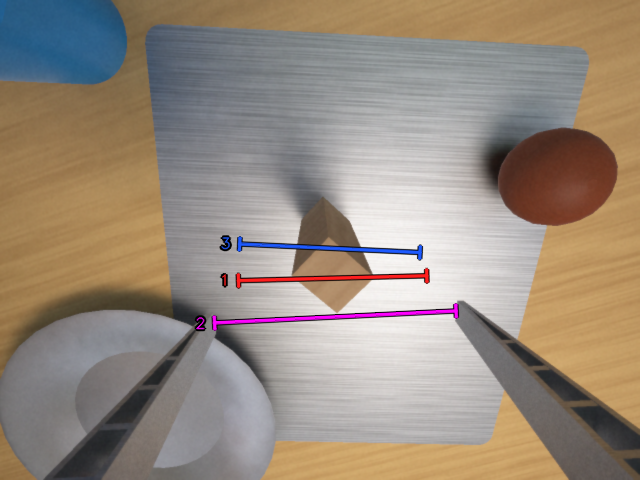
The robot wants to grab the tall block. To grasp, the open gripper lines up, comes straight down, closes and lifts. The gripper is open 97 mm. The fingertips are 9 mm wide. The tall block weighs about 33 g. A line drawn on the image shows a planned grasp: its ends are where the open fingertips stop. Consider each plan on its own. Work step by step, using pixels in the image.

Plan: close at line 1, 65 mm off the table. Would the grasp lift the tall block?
Open fingertips: [238, 280] and [426, 275]
Way in: clear.
The fingers overlap it by 32 mm from their tips.
They only catch its edge, so the first finger pushes it aside.
Answer: No.

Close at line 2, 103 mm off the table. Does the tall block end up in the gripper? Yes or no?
Open fingertips: [214, 322] and [456, 310]
Way in: clear.
Between the pads: nothing. They close 6 mm short of it.
Answer: No
